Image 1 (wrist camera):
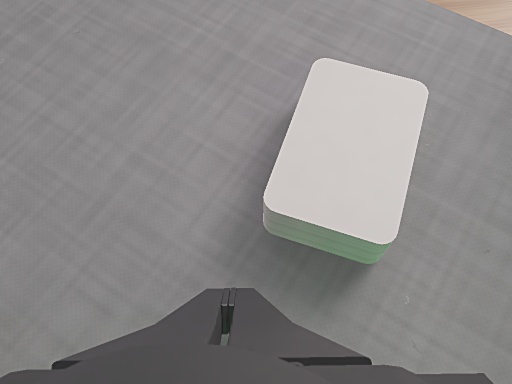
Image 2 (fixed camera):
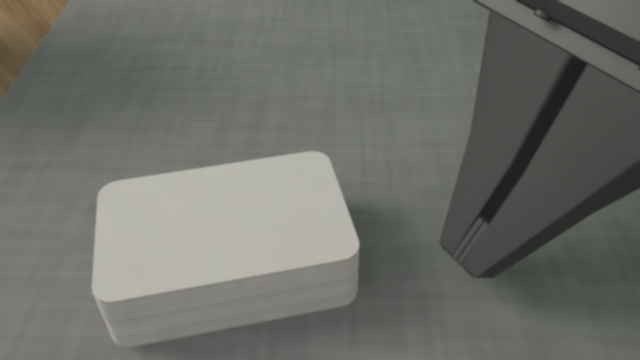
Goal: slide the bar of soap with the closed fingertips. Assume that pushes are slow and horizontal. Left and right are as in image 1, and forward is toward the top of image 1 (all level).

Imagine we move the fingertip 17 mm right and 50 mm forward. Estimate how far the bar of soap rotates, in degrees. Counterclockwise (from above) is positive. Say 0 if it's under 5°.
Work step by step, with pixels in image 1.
The push goes from (230, 301) to (275, 180).
In image 1, it goes mostly up.
The center of mass is at (345, 156).
The push's line passes left of the center of mass.
Pushing up, left of the center of mass, turns it clockwise.
Answer: -14

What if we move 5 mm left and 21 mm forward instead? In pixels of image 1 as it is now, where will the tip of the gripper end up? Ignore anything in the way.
(218, 247)
